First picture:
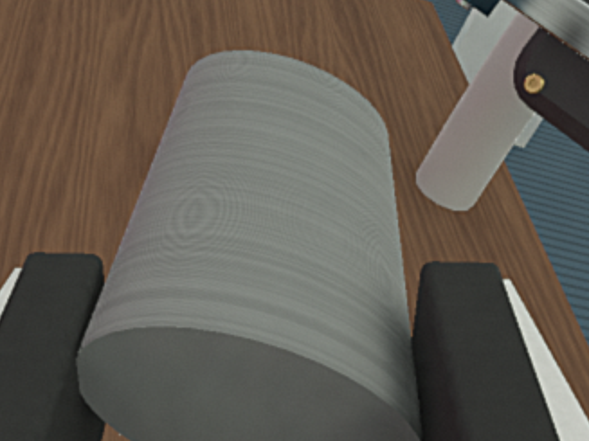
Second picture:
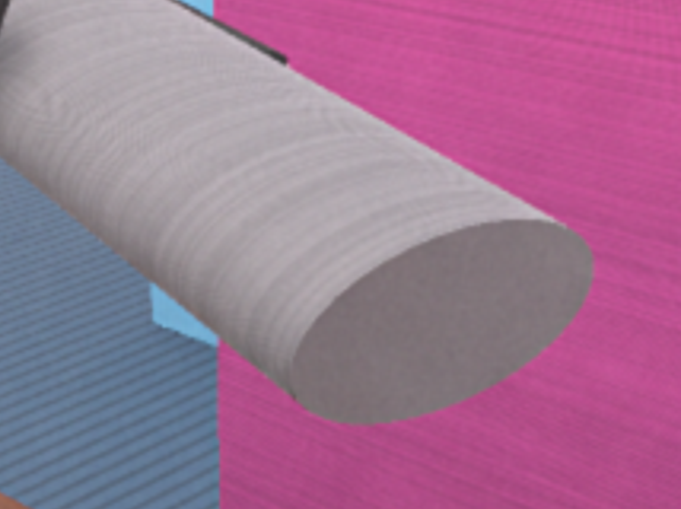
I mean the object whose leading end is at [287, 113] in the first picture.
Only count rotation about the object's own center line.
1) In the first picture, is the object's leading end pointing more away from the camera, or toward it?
away
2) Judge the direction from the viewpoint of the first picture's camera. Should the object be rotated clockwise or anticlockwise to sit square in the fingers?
anticlockwise
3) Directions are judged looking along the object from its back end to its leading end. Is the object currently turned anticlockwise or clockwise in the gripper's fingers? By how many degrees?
20° clockwise
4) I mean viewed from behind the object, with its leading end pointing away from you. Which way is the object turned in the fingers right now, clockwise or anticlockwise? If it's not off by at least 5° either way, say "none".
clockwise
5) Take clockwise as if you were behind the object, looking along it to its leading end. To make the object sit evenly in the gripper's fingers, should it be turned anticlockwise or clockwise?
anticlockwise
